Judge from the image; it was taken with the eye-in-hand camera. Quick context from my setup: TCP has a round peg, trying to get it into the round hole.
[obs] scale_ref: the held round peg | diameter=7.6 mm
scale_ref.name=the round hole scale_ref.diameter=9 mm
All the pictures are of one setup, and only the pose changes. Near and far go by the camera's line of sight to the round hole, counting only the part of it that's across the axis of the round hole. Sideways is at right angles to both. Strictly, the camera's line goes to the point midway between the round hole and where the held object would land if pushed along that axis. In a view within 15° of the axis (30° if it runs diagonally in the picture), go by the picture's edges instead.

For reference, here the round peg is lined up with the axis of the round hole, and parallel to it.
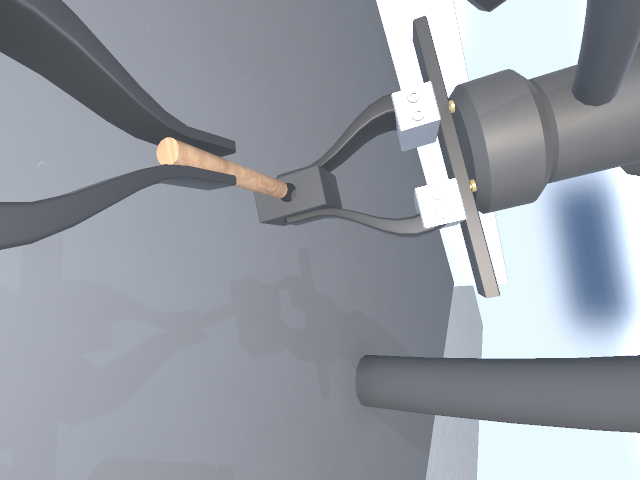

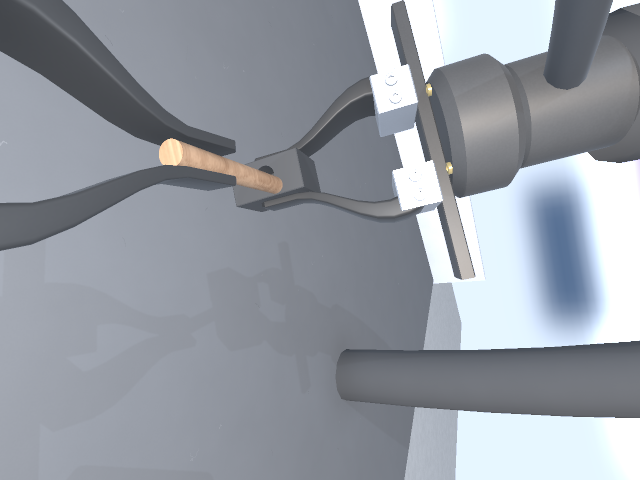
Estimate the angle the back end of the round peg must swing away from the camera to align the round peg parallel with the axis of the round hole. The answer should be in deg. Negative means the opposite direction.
1
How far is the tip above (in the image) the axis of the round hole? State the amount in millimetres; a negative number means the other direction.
-2.3
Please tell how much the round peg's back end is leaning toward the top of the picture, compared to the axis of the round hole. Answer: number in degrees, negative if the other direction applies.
-2
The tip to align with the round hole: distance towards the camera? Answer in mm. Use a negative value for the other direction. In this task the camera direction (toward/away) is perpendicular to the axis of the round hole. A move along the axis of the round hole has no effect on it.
-7.5

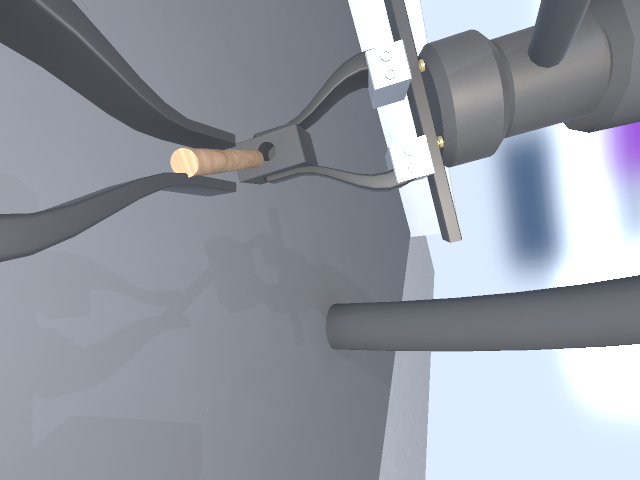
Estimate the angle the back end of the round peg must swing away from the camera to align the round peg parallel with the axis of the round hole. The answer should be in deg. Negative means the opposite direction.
9
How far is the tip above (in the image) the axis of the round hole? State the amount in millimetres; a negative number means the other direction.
-4.8
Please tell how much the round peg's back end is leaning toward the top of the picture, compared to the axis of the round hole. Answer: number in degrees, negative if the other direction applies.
-5

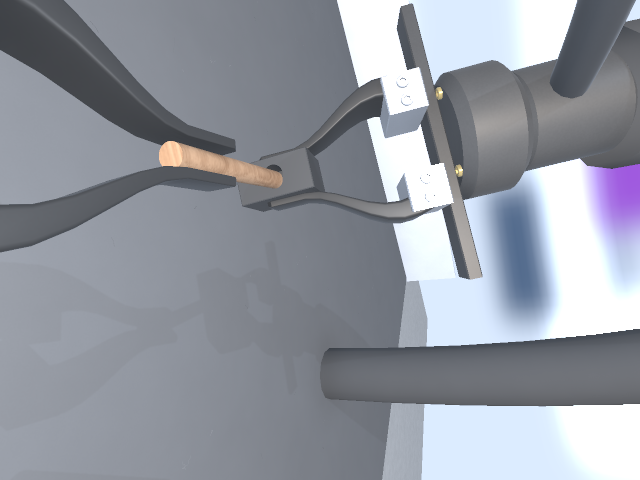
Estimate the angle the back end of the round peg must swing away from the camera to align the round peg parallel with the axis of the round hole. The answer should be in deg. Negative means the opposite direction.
-2
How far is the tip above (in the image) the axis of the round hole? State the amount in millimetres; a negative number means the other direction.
-1.7
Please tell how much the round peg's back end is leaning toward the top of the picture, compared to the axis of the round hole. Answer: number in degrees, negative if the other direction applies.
-7
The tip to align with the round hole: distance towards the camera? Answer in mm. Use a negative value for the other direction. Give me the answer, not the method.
-2.2

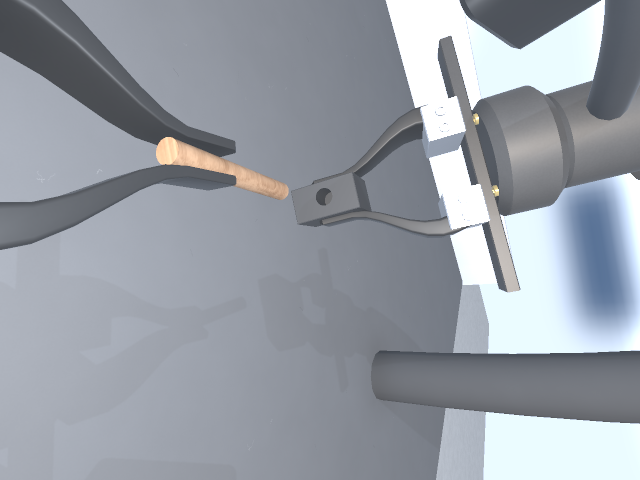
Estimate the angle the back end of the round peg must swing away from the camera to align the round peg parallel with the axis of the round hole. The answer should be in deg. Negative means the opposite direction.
0
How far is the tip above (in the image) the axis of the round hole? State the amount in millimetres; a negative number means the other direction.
-4.3
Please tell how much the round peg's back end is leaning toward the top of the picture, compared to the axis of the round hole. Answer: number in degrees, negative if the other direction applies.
1
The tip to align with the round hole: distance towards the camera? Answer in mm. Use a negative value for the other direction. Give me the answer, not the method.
8.5

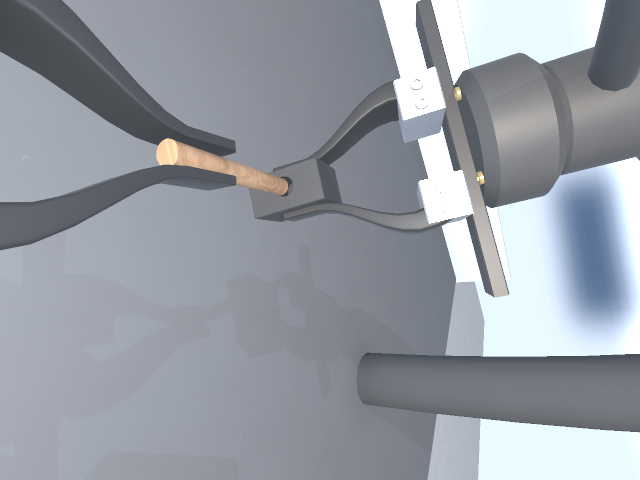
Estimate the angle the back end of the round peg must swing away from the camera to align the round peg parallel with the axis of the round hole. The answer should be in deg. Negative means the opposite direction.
0
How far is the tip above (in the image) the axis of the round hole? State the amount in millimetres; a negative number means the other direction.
-0.7
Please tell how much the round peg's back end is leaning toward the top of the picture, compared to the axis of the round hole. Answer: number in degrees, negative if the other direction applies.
-1
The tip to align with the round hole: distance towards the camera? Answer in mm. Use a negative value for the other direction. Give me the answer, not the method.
1.6

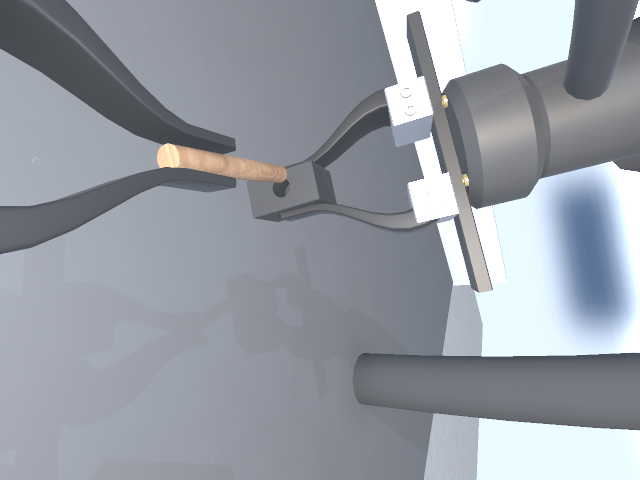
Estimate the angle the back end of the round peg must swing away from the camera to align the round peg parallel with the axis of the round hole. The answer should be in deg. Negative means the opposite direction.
3
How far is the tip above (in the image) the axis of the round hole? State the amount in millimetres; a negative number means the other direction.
5.2
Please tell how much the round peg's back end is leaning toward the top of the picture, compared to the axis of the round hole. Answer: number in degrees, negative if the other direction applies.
-7
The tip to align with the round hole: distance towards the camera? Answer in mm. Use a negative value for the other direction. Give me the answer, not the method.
-0.6
